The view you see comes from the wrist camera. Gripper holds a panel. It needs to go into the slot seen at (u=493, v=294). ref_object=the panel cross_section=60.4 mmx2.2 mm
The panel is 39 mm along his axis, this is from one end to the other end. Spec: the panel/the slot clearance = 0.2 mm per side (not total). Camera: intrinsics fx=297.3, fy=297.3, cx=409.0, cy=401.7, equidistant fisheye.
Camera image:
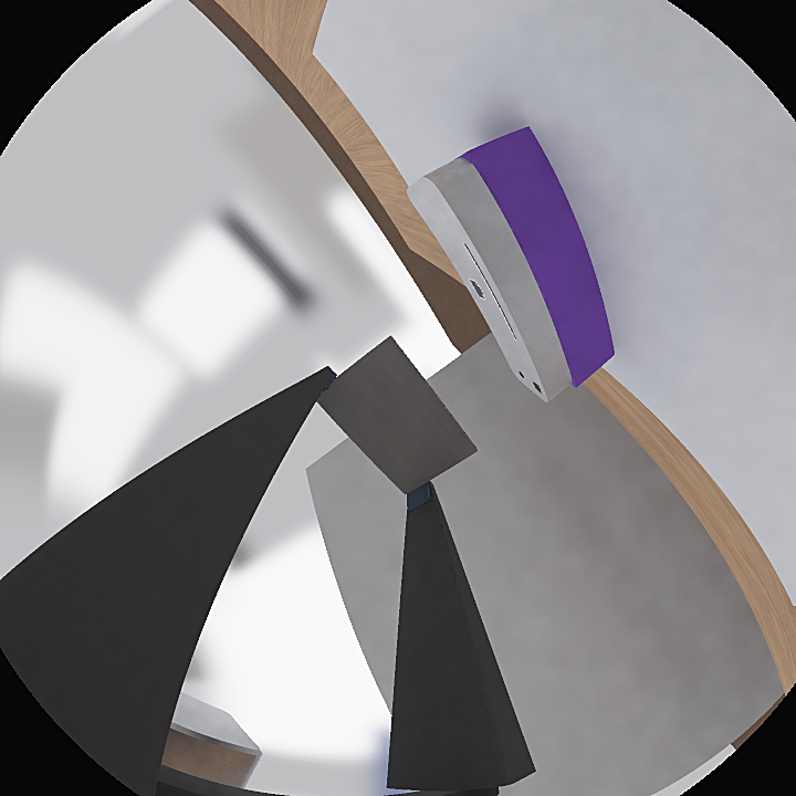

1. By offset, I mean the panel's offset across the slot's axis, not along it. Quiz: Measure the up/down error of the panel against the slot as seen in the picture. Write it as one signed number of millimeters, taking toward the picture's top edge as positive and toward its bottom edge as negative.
-22.5 mm
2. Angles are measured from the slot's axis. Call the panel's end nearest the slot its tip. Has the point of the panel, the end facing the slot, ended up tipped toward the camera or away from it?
Toward the camera
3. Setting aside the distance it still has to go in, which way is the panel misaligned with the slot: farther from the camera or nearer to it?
Nearer
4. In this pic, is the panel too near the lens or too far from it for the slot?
Too near
